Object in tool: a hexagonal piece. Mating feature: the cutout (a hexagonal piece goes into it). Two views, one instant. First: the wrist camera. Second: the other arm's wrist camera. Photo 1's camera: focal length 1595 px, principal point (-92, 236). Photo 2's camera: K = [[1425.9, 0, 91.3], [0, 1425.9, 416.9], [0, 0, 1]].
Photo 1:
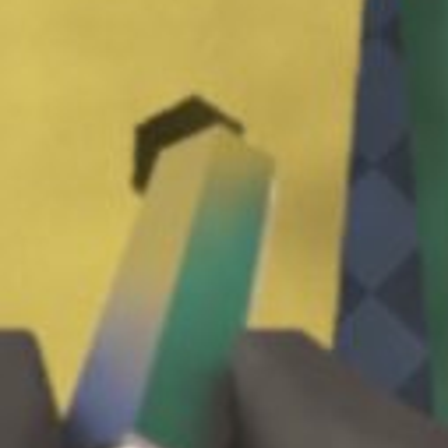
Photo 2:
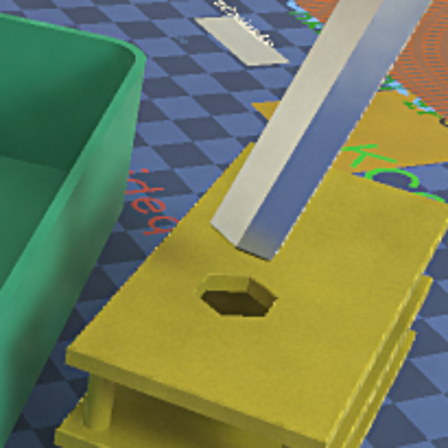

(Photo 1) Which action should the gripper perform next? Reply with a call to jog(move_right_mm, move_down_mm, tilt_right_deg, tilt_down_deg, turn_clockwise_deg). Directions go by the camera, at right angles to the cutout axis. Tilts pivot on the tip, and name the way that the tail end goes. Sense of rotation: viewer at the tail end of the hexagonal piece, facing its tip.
jog(-1.1, -1.1, 15, -13, 2)
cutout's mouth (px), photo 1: (191, 160)
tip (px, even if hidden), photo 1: (217, 183)
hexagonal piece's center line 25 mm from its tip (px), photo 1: (193, 274)
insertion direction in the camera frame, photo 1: [0.00, -0.18, 0.98]
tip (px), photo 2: (243, 240)
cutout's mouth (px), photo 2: (236, 294)
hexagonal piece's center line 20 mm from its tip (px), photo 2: (299, 146)
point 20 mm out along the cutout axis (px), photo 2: (256, 201)
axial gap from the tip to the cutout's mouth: 11.0 mm
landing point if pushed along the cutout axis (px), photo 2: (232, 290)
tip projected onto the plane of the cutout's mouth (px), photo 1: (200, 169)
